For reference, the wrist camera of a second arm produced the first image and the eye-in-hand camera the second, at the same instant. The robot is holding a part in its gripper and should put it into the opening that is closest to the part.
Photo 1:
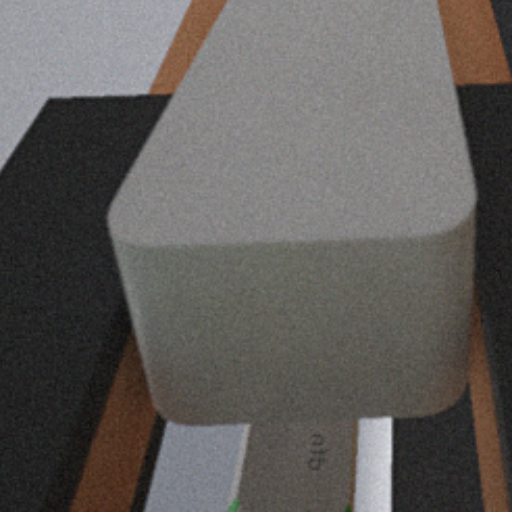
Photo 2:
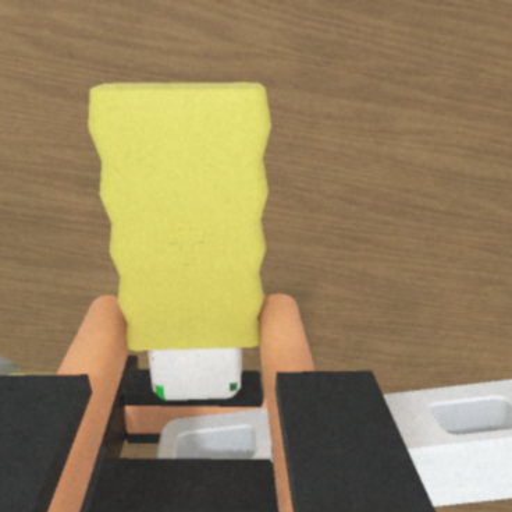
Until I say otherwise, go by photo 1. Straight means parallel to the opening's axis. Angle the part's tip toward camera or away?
away
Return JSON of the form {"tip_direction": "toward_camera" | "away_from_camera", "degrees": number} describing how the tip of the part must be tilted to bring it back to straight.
{"tip_direction": "away_from_camera", "degrees": 9}
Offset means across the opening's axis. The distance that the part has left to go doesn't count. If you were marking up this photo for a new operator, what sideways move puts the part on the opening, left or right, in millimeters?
Right, 3.1 mm
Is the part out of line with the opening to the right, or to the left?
left
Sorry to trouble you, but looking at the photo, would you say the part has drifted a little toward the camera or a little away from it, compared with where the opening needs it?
toward
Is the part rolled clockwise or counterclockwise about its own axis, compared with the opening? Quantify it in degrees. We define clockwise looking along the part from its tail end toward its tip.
1° counterclockwise
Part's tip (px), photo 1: (302, 422)
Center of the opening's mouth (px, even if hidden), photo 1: (306, 271)
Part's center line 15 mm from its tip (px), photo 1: (297, 469)
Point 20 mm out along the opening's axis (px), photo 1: (316, 367)
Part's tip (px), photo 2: (197, 383)
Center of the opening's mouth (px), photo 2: (215, 444)
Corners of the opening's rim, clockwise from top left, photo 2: (179, 433), (252, 424), (255, 456), (174, 465)
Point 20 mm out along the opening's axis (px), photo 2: (207, 402)
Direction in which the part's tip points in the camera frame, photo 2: [0.00, 0.83, 0.56]
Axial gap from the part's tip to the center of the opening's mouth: 30.1 mm
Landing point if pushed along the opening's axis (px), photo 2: (210, 449)
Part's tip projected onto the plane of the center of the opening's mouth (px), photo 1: (286, 282)
